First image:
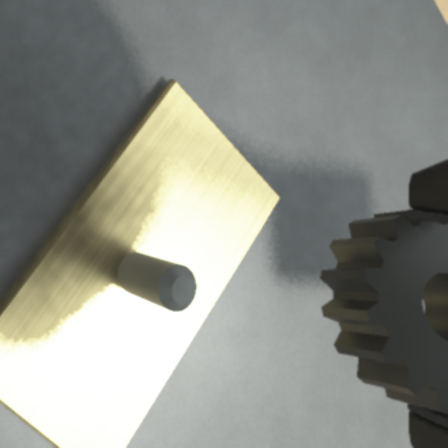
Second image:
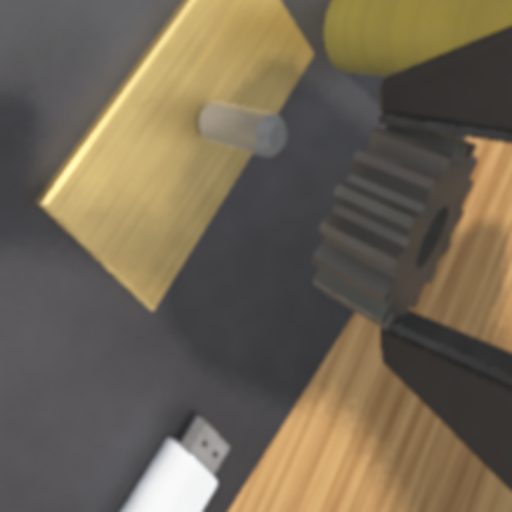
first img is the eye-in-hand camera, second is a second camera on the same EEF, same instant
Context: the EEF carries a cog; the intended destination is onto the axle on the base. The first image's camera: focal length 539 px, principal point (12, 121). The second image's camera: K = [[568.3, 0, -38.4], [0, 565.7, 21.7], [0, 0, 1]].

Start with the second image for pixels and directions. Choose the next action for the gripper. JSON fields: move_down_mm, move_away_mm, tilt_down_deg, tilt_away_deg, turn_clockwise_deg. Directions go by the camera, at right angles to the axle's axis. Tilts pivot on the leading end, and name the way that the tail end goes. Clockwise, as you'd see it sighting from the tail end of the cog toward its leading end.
{"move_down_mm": -8.2, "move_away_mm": 20.6, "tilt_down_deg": -9, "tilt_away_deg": -12, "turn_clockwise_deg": 0}

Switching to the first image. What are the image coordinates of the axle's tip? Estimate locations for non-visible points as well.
(184, 290)

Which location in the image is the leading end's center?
(399, 304)

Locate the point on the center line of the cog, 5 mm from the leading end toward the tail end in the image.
(425, 305)

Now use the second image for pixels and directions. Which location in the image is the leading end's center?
(362, 205)

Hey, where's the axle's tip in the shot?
(278, 137)

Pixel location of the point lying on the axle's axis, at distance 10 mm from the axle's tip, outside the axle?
(322, 148)

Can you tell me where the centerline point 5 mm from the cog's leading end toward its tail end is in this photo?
(397, 221)

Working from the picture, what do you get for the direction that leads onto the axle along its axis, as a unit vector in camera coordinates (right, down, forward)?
[-0.44, -0.06, 0.89]

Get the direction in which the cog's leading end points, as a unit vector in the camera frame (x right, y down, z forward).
[-0.57, -0.26, 0.78]

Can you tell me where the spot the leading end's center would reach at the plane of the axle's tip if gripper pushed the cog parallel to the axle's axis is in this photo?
(210, 156)

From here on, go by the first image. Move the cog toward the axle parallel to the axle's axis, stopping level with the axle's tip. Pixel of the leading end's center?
(262, 269)
